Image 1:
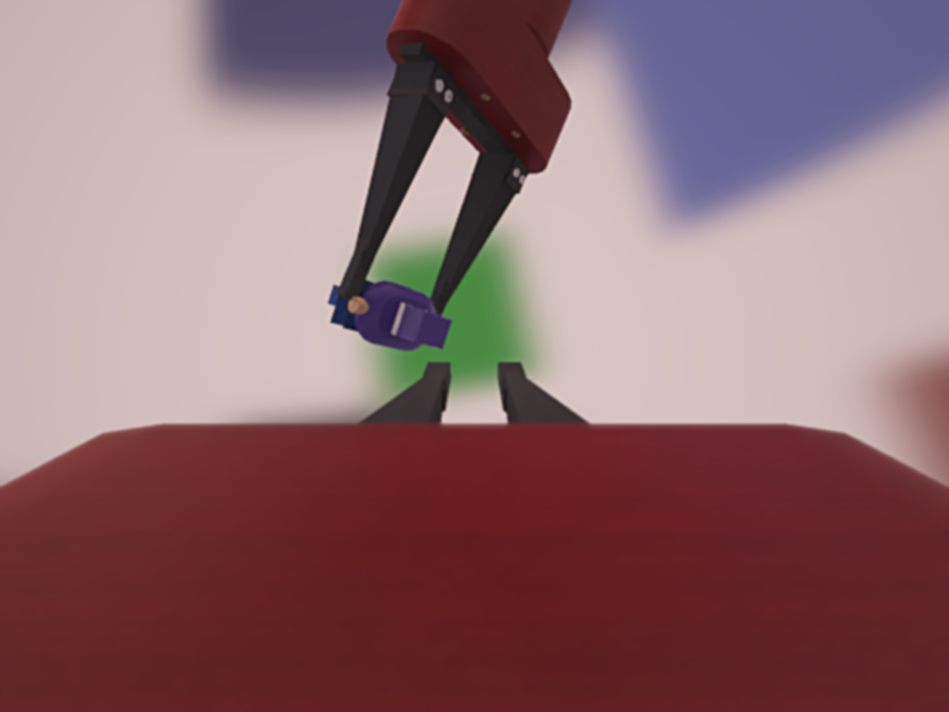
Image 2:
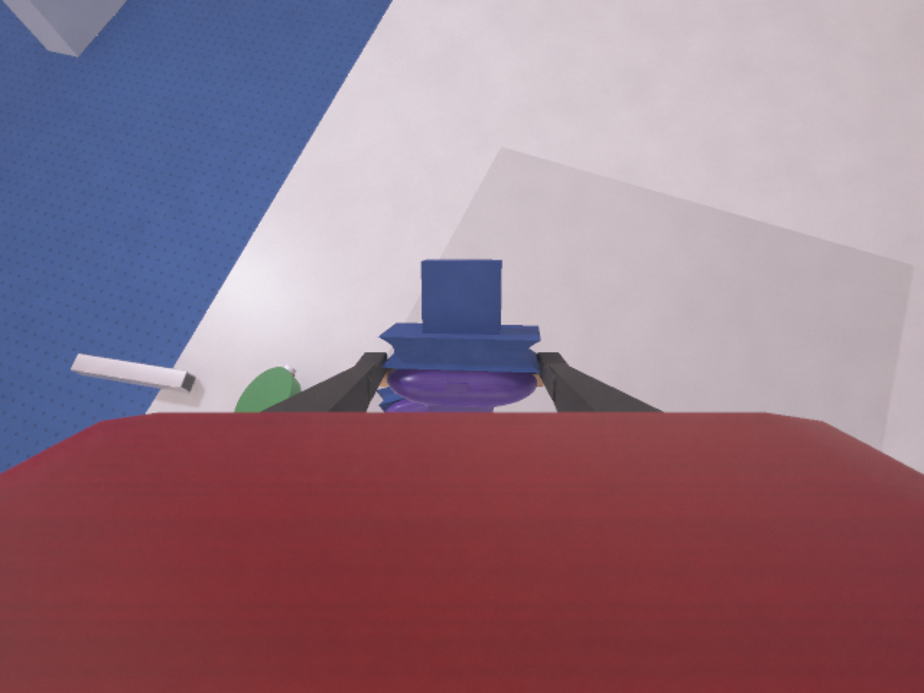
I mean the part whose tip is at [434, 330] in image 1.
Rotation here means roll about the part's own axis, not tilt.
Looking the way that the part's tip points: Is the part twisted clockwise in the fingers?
yes

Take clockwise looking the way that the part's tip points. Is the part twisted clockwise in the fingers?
yes

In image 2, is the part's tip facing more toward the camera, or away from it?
away
